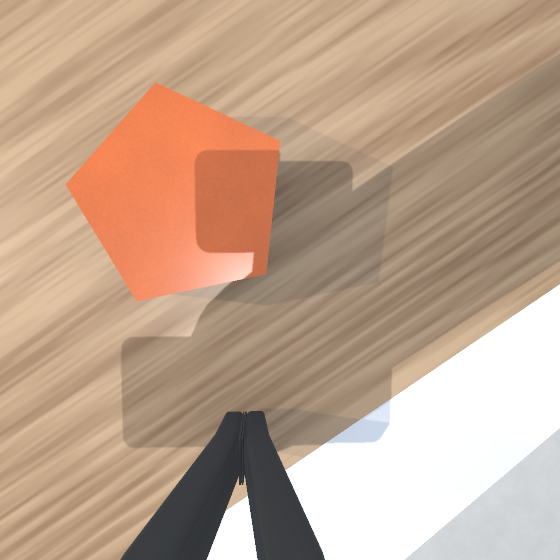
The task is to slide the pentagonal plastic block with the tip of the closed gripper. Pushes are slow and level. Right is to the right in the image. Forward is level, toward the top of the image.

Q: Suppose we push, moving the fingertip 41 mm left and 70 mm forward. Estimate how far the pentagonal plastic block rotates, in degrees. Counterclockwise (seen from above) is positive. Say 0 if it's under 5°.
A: -24

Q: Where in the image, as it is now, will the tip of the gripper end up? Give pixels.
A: [141, 265]

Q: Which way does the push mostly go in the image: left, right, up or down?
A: up

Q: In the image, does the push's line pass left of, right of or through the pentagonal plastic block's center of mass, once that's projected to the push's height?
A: Left of it

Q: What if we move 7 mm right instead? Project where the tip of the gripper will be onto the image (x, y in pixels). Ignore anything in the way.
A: [262, 431]

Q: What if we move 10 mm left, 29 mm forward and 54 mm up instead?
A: [193, 424]
